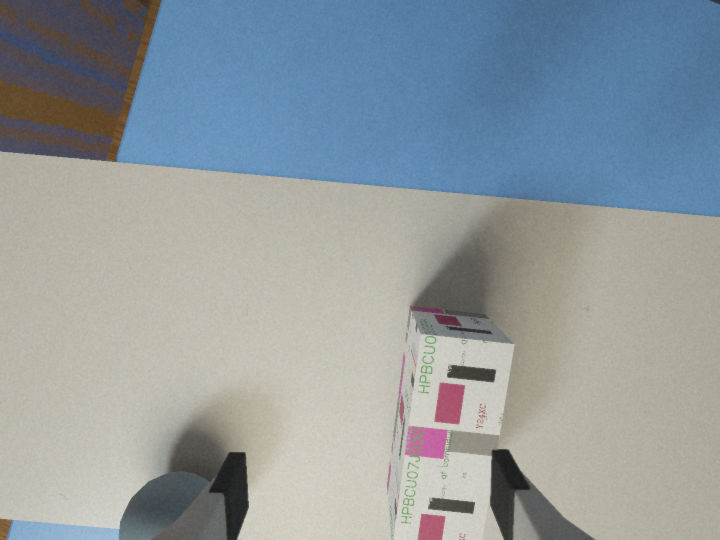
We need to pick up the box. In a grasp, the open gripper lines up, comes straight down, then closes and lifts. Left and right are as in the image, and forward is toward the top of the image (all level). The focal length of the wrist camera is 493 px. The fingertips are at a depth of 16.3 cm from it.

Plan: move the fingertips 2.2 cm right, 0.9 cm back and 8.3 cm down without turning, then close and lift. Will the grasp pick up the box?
Yes.
